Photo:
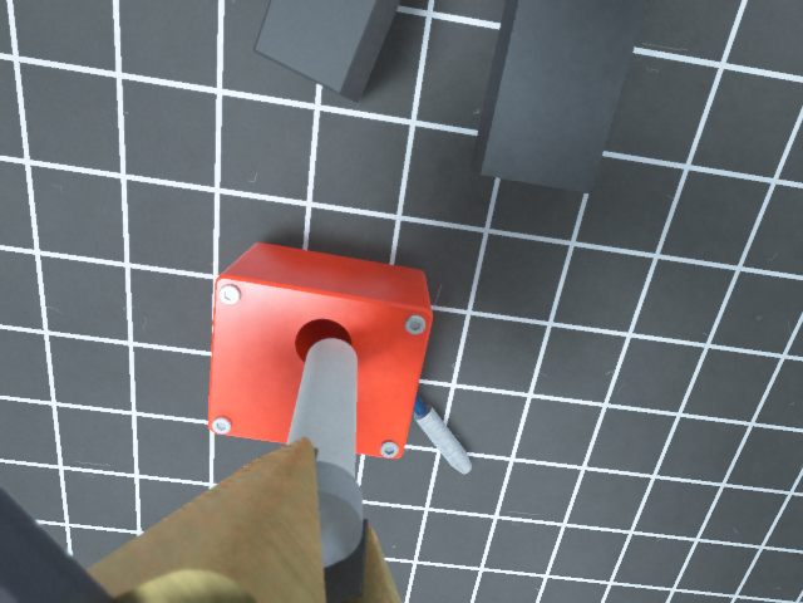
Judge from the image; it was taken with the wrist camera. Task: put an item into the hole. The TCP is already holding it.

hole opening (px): (323, 345)
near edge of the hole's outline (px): (330, 319)
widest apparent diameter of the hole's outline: 57 px
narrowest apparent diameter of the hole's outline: 51 px
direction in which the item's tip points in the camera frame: [-0.07, -0.37, 0.93]
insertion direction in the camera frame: [-0.01, -0.36, 0.93]
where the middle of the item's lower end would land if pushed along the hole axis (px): (333, 356)
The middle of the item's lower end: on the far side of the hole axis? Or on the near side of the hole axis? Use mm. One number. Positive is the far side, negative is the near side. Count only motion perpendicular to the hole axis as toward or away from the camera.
3
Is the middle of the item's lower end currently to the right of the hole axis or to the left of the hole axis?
right
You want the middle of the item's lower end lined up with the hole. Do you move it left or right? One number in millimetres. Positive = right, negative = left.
-4
